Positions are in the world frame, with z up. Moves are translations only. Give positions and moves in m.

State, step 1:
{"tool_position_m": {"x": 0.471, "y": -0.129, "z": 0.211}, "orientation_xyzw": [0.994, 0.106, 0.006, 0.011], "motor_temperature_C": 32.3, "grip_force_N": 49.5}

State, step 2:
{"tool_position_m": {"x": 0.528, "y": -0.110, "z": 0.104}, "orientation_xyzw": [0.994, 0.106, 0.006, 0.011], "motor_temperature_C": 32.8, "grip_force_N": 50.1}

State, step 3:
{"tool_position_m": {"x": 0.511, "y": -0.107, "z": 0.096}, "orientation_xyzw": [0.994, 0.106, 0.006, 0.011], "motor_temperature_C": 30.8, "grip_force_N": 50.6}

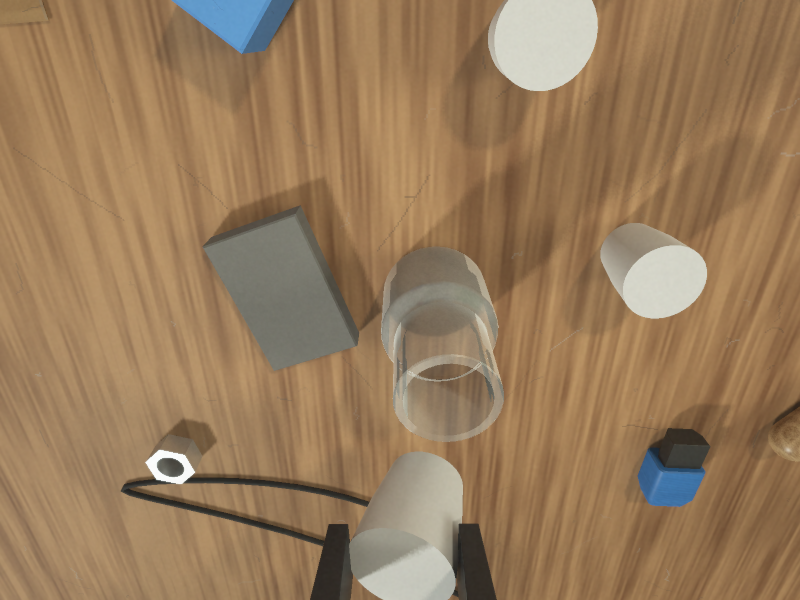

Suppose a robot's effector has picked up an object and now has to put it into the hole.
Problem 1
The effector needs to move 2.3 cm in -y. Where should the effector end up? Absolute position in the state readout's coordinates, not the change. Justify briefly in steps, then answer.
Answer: Now at {"x": 0.511, "y": -0.107, "z": 0.096}
Move by {"x": 0.000, "y": -0.023, "z": 0.000}
x: 0.511 + 0.000 = 0.511
y: -0.107 - 0.023 = -0.130
z: 0.096 + 0.000 = 0.096
Final answer: {"x": 0.511, "y": -0.130, "z": 0.096}

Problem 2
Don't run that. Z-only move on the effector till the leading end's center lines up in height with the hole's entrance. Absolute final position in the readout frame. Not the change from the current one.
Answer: {"x": 0.511, "y": -0.107, "z": 0.088}
